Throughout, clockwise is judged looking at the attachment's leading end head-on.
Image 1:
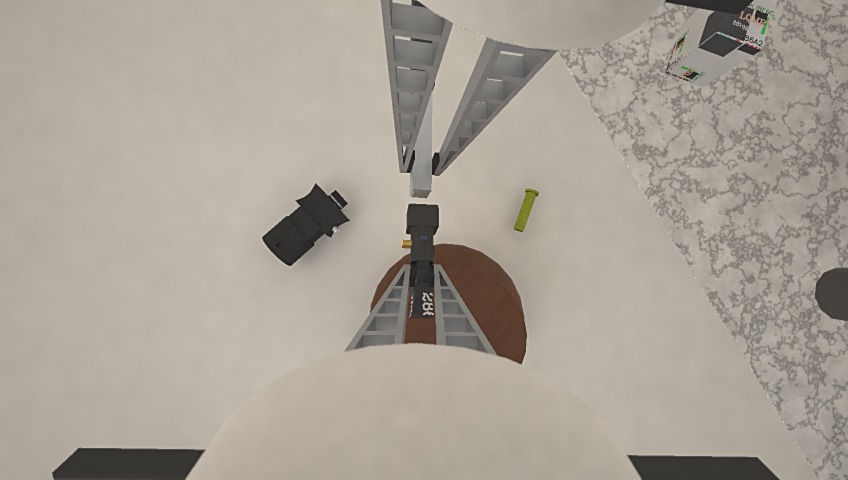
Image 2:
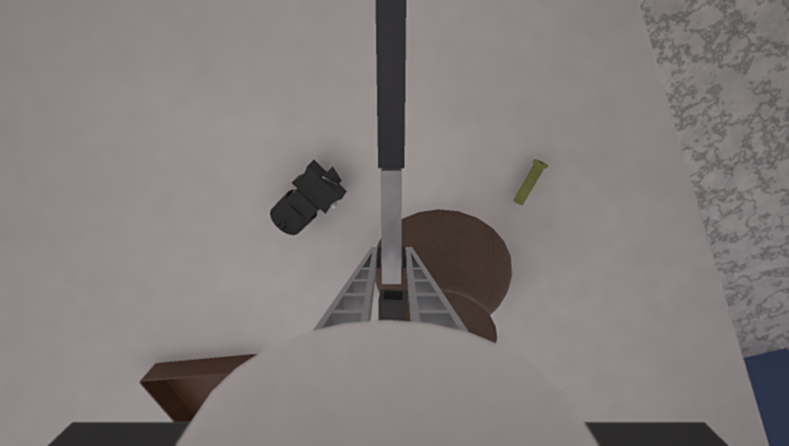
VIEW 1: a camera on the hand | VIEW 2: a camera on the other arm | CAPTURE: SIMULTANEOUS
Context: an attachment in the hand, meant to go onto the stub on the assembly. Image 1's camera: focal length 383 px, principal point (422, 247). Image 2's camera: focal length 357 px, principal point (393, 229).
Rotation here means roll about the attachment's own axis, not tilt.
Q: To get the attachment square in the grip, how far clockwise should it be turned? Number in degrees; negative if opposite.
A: 6
